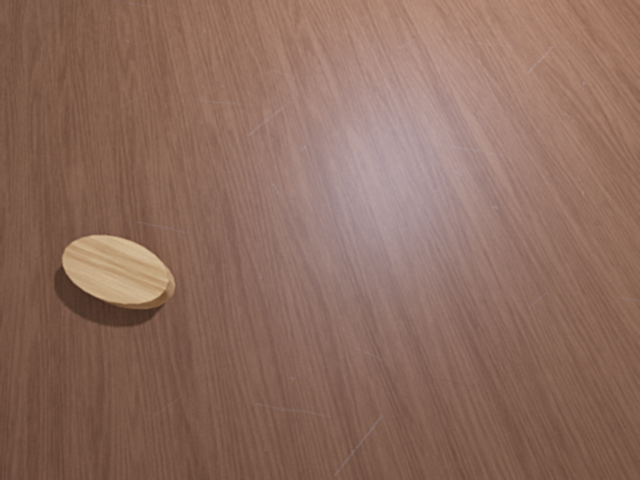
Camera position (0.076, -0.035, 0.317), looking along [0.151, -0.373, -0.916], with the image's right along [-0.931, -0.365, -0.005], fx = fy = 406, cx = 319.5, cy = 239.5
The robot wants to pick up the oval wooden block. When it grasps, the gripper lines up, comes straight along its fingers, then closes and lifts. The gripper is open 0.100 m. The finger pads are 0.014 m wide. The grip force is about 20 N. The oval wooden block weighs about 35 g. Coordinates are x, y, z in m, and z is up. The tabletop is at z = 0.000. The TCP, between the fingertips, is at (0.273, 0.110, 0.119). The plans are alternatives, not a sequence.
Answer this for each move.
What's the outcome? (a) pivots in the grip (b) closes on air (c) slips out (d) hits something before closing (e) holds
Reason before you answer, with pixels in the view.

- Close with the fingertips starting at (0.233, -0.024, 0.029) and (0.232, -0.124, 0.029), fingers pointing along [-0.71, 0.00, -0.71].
Open fingertips: (107, 344) and (178, 224)
Their height above the table: 0.029 m
Way in: clear.
Between the pads: nothing. They close 0.010 m to the side of it.
Answer: b

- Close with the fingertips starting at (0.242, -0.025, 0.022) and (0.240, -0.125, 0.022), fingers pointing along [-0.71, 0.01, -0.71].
Open fingertips: (101, 340) and (172, 223)
Their height above the table: 0.022 m
Way in: clear.
Between the pads: nothing. They close 0.001 m short of it.
Answer: b

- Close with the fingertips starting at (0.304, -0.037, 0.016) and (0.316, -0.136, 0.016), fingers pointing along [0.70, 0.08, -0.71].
Open fingertips: (44, 297) and (104, 188)
Their height above the table: 0.016 m
Way in: clear.
The fingers overlap it by 0.008 m from their tips.
They meet a corner or a slope.
That's too steep for friction to hold.
Answer: c

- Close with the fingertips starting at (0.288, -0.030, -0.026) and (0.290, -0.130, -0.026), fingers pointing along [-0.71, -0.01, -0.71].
Open fingertips: (85, 325) and (146, 225)
Their height above the table: -0.026 m
Way in: a finger hits the table at (28, 306).
Answer: d

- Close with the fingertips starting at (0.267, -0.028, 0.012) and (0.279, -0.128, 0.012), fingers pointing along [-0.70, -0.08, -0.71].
Open fingertips: (81, 326) and (138, 212)
Their height above the table: 0.012 m
Way in: clear.
The fingers overlap it by 0.013 m from their tips.
Width at the pads: 0.049 m
Once gripped, the pads press on it head-on.
Weight: about 35 g
Center of mass: (119, 271)
The pads can hold that.
Answer: e
